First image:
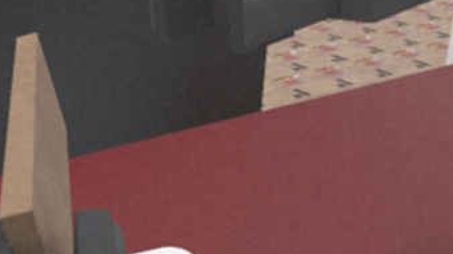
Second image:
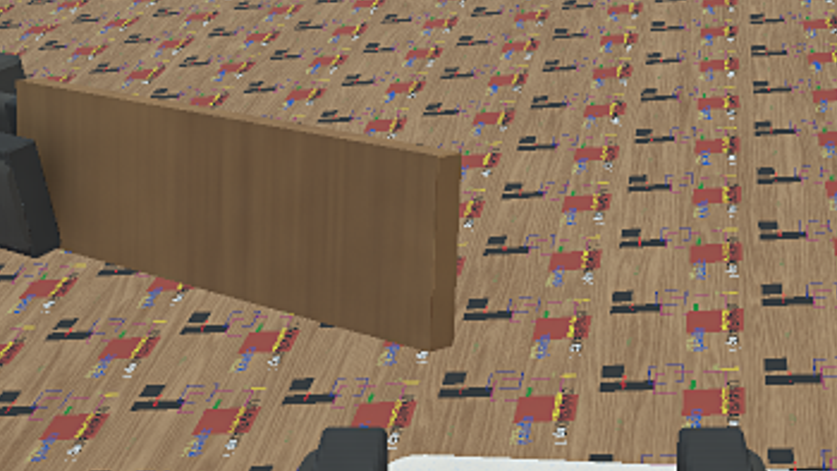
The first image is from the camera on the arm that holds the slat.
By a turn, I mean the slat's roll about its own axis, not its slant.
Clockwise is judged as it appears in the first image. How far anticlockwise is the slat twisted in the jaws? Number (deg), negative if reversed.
16
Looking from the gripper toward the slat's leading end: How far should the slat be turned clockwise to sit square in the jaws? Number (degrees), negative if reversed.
16
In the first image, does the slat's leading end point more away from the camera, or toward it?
away
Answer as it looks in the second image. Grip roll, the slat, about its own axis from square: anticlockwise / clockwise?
clockwise
